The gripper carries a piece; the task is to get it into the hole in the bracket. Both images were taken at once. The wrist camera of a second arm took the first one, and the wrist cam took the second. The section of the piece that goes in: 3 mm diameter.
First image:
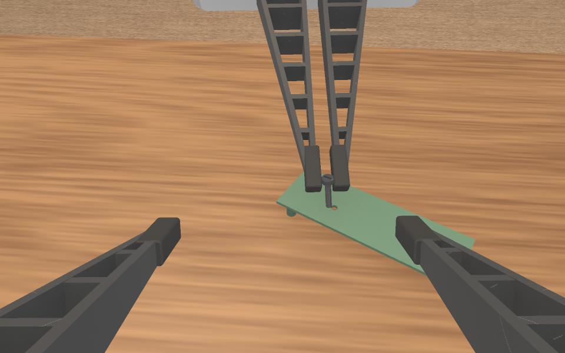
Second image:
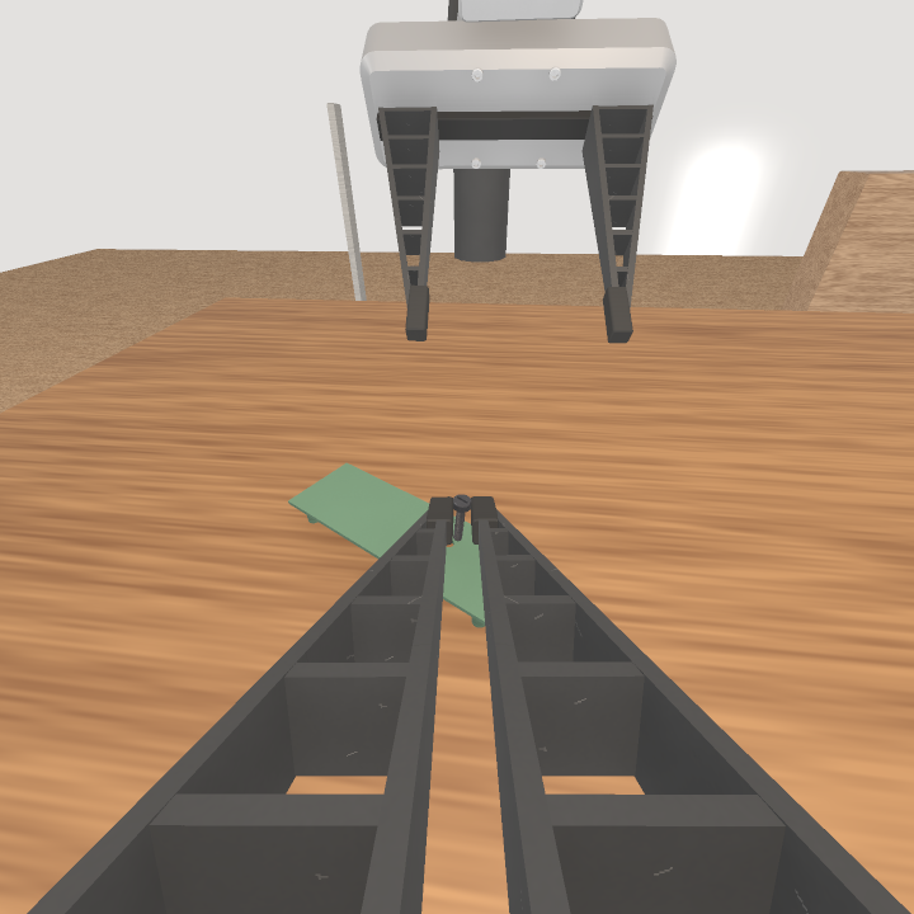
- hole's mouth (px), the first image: [334, 207]
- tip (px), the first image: [328, 205]
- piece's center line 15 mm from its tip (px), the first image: [327, 182]
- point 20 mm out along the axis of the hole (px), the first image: [337, 177]
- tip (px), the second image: [457, 537]
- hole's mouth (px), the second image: [449, 543]
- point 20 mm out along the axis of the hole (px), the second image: [447, 498]
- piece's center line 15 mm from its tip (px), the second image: [461, 506]
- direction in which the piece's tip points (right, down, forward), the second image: [-0.08, 0.77, 0.64]
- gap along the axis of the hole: 2 mm
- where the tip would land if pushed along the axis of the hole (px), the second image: [457, 542]
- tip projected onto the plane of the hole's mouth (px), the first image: [328, 208]
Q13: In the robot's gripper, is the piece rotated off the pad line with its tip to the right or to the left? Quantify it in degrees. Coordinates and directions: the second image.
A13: left, 5°
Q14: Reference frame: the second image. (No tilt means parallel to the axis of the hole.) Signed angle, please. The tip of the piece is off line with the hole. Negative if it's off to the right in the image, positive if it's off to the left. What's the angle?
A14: 5°
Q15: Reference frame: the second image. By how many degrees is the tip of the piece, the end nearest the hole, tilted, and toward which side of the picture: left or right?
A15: 5° to the left
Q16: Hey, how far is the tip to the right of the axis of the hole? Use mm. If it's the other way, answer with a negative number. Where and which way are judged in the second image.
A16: 3
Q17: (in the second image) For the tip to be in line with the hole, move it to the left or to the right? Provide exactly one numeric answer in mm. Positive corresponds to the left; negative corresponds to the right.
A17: 3
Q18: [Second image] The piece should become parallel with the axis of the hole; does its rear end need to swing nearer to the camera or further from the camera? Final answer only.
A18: further
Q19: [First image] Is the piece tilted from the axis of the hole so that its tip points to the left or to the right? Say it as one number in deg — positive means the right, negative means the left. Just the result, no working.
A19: 6
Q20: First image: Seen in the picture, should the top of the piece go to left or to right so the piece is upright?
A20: right
